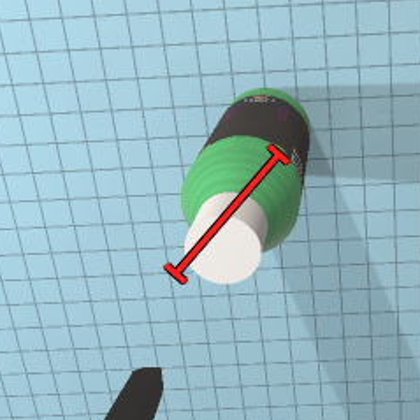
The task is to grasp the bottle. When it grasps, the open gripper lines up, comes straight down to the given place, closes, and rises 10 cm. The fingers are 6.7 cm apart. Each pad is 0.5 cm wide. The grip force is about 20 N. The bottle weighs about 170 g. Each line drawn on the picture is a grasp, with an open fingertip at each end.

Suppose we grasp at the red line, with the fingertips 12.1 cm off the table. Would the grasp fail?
No.
